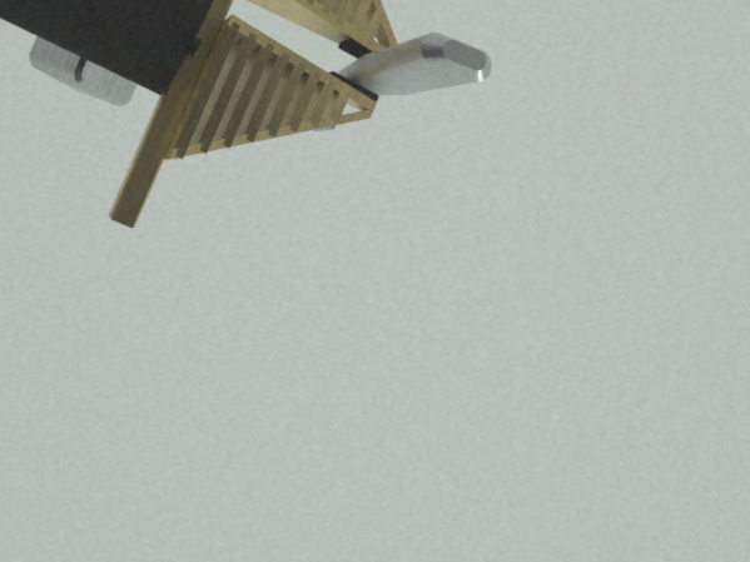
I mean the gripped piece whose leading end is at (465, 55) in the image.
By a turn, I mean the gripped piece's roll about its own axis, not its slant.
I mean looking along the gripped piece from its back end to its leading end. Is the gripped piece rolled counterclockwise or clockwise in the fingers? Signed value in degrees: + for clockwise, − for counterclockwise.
+8
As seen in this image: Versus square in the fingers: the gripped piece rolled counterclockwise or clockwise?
Counterclockwise
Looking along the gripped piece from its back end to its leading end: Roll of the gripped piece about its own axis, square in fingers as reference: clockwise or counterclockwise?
Clockwise
